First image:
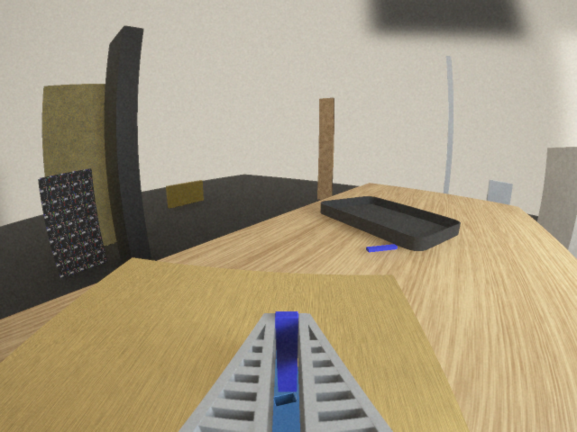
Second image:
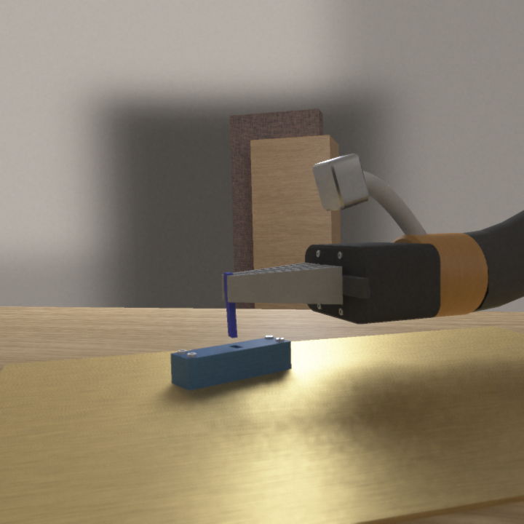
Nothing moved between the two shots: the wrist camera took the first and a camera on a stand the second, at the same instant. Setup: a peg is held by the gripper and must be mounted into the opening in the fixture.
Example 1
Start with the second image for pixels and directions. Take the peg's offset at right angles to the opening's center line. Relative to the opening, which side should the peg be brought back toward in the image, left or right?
Right
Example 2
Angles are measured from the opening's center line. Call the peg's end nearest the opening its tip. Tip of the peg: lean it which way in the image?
Left
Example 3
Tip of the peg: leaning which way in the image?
Right
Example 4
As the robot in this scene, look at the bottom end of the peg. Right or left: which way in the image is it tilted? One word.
right
